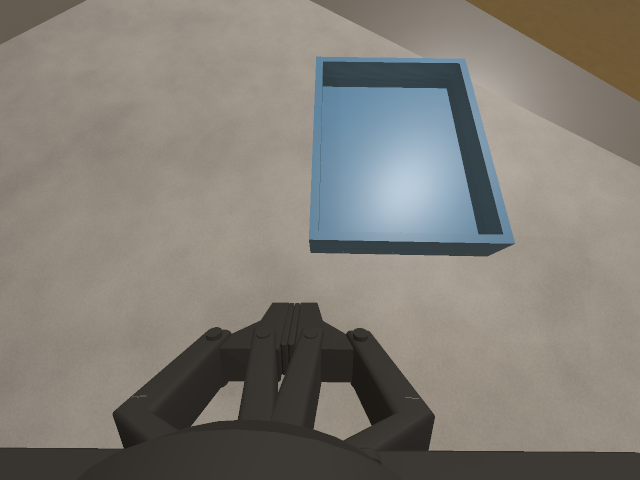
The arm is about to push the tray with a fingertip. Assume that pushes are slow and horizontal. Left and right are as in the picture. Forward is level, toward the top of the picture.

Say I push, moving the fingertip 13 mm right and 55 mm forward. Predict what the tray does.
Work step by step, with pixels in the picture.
The push goes from (295, 316) to (326, 195).
In the picture, it goes mostly up.
The center of mass is at (392, 152). Projected to the push's height, it's at (396, 141).
The push's line passes left of the center of mass.
Pushing up, left of the center of mass, turns it clockwise.
Answer: It slides, and turns clockwise by about 10° (seen from above).

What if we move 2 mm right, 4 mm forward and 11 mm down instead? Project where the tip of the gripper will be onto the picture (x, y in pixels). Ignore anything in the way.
(301, 309)

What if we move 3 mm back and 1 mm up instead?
(294, 322)

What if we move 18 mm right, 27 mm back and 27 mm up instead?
(350, 419)
